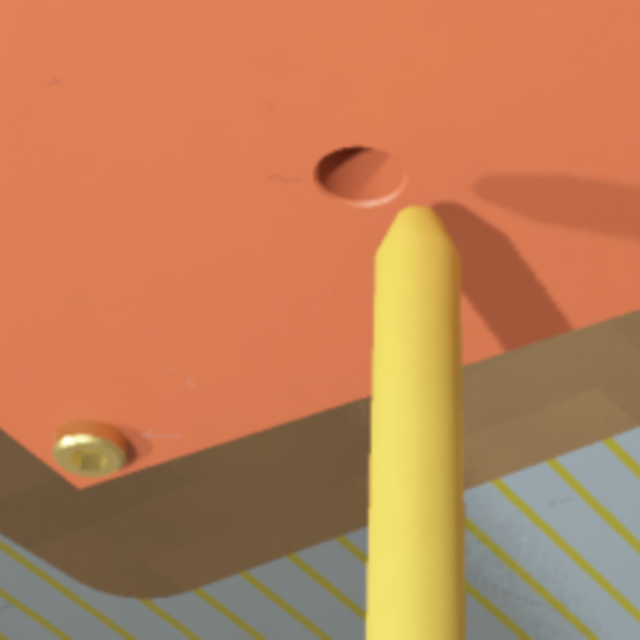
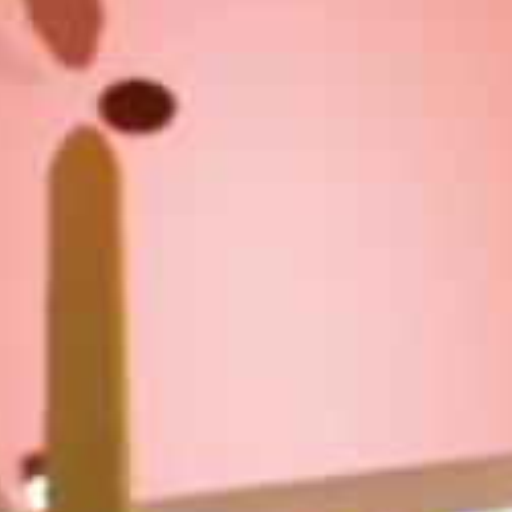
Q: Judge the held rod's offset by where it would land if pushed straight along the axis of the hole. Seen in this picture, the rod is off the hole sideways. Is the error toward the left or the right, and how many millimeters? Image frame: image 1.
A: Toward the right, 4.0 mm

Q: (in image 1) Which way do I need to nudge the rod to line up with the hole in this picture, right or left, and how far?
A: Left, 4.0 mm

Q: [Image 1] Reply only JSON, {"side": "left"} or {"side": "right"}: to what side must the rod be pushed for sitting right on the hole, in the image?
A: {"side": "left"}
